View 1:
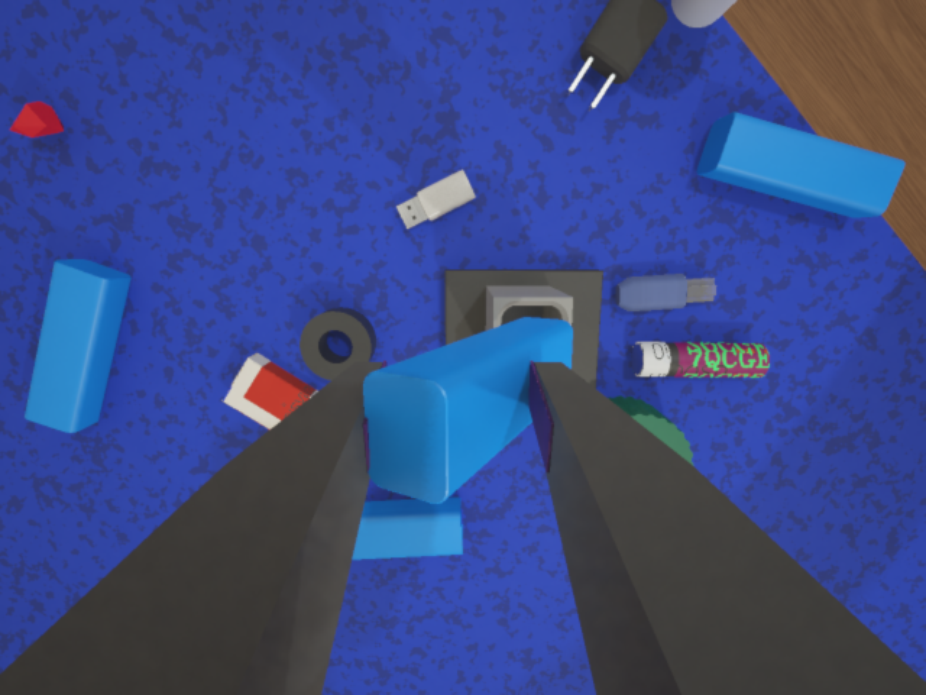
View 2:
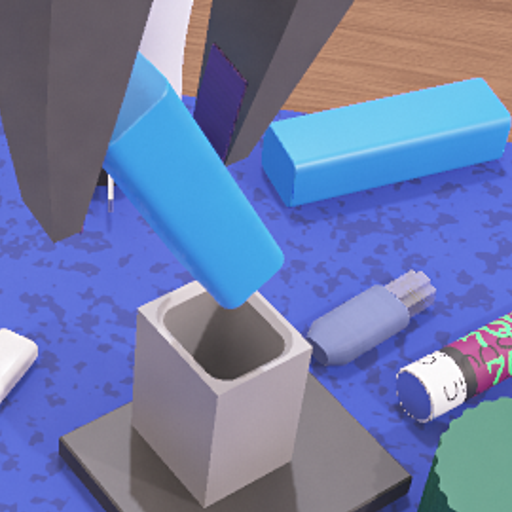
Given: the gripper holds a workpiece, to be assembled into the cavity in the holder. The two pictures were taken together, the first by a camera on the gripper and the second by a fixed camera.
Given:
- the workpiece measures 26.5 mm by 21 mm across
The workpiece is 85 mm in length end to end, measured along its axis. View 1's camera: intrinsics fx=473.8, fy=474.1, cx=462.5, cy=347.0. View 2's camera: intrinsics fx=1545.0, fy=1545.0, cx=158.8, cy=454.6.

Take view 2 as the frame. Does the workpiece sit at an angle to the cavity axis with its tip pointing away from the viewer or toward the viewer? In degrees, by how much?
21° away
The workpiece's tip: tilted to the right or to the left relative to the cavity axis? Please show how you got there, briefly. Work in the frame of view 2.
Tip at (230, 257)
50 mm back along its center line: (161, 164)
If it were straight, that would be at (248, 106)
The difference has a component of 78.2 px to the left
At about 4.25 px/mm, that's 78.2 / 4.25 = 18.4 mm
Its back end leans asin(18.4 / 50) = 22° that way, so its tip points to the right
Answer: right
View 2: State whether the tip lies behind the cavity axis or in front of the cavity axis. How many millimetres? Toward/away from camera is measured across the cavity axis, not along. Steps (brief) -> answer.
View 2: tip at (230, 257), cavity at (224, 327)
View 1: tip at (543, 354), cavity at (531, 343)
Let g be the gap along the axis, d the offset away from view 2's camera, and s the offset to the right in view 2
s ≈ -0.8 mm
In view 2 it looks 18.4 mm out along the axis: 0.68 g + 0.73 d = 18.4
In view 1 it looks 0.7 mm across the axis (right is positive): 0.98 d + 0.2 s = 0.7
Solving: g = 26.1 mm, d = 0.9 mm
Answer: 0.9 mm behind
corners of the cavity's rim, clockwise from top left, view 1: (501, 305), (564, 305), (560, 379), (500, 379)
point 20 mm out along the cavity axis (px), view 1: (540, 354)
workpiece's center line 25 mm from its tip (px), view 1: (516, 370)
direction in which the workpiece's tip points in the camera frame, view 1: [0.48, -0.19, 0.85]
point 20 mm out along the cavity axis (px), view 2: (230, 276)
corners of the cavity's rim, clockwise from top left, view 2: (154, 310), (228, 275), (295, 344), (220, 382)
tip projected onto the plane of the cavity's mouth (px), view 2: (222, 324)
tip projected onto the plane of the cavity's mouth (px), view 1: (532, 340)
